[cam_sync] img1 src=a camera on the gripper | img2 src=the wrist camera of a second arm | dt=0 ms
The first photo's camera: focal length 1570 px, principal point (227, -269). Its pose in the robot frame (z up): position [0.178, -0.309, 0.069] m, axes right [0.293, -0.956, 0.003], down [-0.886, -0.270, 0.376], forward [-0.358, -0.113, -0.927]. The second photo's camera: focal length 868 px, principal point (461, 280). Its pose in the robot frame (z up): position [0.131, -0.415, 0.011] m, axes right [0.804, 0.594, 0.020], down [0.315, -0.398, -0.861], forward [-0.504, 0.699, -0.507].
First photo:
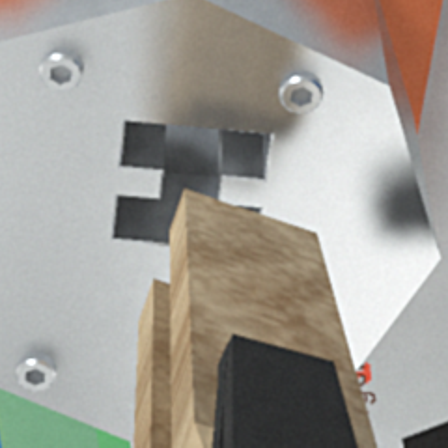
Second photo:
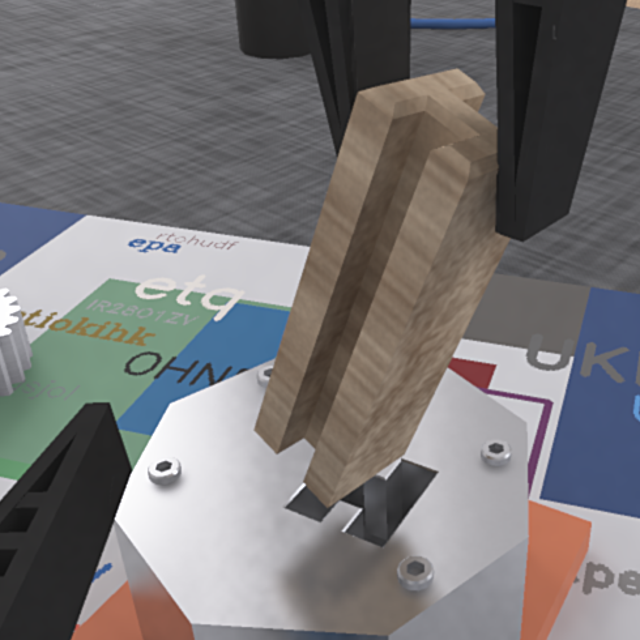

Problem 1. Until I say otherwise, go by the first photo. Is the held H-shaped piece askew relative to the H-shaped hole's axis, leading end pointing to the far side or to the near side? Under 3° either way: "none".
far side

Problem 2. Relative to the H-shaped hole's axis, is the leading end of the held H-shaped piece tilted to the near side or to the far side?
far side

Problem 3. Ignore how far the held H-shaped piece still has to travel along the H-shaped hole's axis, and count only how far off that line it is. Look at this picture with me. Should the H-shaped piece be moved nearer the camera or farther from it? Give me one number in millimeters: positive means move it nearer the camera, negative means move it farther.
+2.9 mm

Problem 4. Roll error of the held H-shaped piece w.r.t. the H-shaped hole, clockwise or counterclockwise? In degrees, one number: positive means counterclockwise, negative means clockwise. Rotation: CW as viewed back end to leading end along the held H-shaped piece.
-13.2

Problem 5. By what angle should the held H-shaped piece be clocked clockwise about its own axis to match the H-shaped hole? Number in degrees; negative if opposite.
-13.2

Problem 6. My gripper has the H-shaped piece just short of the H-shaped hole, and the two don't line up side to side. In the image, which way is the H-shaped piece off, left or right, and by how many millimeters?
Right, 4.5 mm

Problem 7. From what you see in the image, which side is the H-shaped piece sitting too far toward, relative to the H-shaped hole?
The right
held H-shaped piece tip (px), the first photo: (227, 273)
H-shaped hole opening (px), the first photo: (190, 188)
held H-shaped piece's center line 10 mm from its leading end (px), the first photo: (231, 307)
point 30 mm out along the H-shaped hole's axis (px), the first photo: (185, 374)
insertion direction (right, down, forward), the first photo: [0.00, -0.38, 0.93]
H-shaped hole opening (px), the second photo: (362, 488)
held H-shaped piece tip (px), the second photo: (329, 447)
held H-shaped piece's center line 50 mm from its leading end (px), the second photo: (435, 181)
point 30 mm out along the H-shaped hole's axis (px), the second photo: (354, 332)
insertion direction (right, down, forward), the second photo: [-0.02, 0.86, 0.51]
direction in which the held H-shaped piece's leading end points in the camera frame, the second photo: [-0.34, 0.72, 0.60]
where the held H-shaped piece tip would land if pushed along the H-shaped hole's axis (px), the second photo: (333, 503)
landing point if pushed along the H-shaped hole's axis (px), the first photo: (227, 208)
